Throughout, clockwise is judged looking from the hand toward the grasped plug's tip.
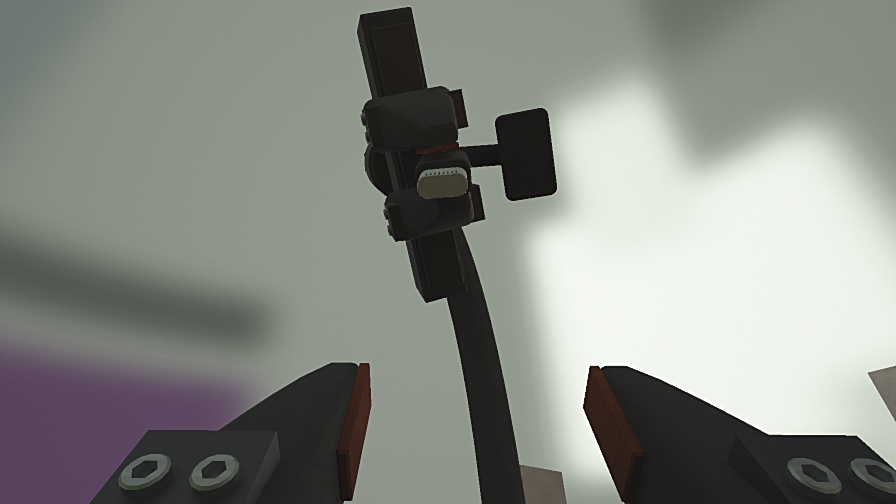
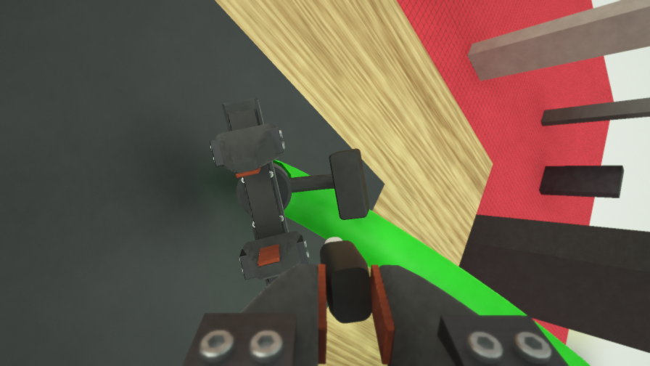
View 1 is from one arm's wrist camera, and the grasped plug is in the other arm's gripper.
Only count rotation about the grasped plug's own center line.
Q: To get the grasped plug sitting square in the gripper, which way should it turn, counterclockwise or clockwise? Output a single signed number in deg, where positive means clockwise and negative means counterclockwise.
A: 6.1

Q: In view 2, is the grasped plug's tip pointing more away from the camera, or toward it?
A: Away
